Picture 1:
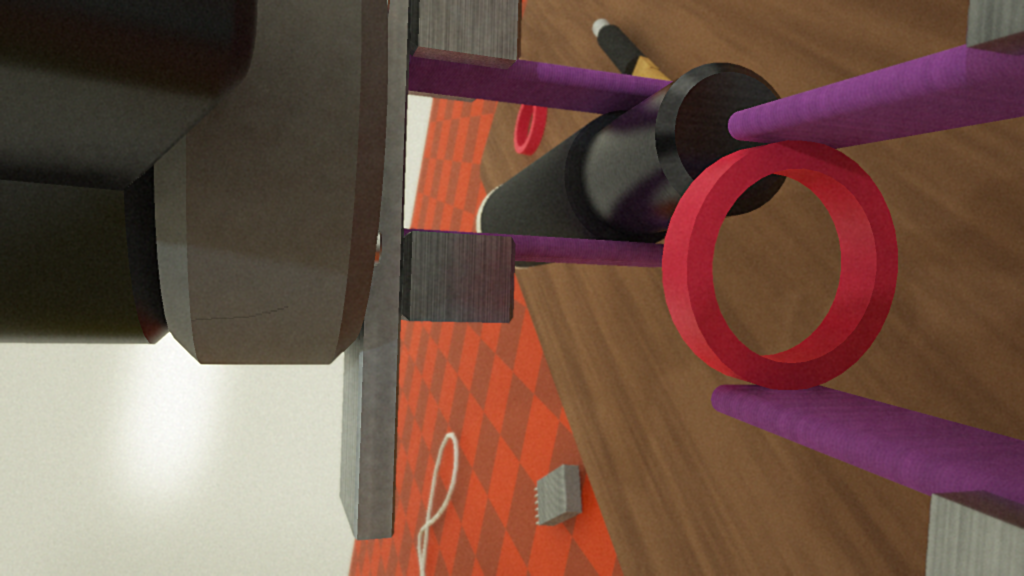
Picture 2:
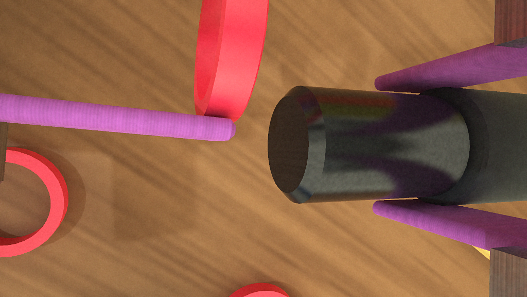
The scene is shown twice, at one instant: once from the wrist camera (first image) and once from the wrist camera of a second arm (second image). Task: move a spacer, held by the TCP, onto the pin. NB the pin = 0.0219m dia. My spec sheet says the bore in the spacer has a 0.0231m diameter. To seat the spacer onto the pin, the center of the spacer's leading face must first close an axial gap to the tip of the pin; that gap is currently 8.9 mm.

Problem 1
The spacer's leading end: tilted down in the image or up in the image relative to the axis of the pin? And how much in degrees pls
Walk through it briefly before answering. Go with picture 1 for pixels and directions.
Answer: Leading end at (766, 265)
10 mm back along its center line: (821, 267)
If it were straight, that would be at (817, 260)
The difference has a component of 7.9 px down in the image
At about 8.8 px/mm, that's 7.9 / 8.8 = 0.9 mm
Its back end leans asin(0.9 / 10) = 5° that way, so its leading end points up in the image
Answer: 5 deg up
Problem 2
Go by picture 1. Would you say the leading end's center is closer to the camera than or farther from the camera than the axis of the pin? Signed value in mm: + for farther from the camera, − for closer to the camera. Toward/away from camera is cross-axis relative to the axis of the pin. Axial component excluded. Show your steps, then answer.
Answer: Picture 1: leading end at (766, 265), pin at (733, 135)
Picture 2: leading end at (241, 38), pin at (285, 144)
Let g be the gap along the axis, d the offset away from picture 1's camera, and s the offset downward in picture 1
s ≈ 17.6 mm
In picture 1 it looks -1.9 mm out along the axis: 0.54 g + 0.83 d - 0.13 s = -1.9
In picture 2 it looks 7.9 mm out along the axis: 0.91 g + 0.4 d + 0.12 s = 7.9
Solving: g = 8.6 mm, d = -5.1 mm
Answer: -5.1
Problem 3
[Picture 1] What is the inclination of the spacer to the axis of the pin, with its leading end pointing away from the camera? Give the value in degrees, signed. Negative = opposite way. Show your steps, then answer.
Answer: Leading end at (766, 265)
10 mm back along its center line: (821, 267)
If it were straight, that would be at (817, 260)
The difference has a component of 2.8 px farther from the camera
At about 7.74 px/mm, that's 2.8 / 7.74 = 0.4 mm
Its back end leans asin(0.4 / 10) = 2° that way, so its leading end points closer to the camera
Answer: -2
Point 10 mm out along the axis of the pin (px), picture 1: (776, 118)
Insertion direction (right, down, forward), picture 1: [-0.23, 0.02, 0.97]
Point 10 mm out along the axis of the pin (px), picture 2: (234, 143)
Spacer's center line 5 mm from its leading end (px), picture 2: (213, 33)
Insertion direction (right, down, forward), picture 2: [0.93, 0.01, 0.37]
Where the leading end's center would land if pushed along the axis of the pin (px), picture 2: (287, 44)
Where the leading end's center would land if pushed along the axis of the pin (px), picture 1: (728, 268)
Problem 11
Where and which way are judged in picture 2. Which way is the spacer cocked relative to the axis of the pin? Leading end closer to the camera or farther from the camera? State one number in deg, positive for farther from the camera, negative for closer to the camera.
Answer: -4
